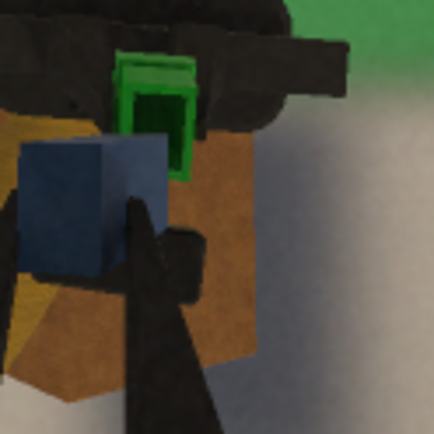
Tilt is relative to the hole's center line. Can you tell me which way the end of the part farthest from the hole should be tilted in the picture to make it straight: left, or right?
Right
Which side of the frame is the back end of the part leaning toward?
Left
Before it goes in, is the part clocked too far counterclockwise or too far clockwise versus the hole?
counterclockwise
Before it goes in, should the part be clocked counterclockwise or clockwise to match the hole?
clockwise
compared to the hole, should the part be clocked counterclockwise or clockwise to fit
clockwise
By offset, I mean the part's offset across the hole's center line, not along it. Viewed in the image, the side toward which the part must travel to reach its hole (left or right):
Right
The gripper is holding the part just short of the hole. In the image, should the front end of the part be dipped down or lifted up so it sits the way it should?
up
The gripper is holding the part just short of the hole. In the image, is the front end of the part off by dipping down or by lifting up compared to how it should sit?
down
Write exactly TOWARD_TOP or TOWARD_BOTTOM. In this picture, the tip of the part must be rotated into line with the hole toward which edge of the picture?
TOWARD_TOP
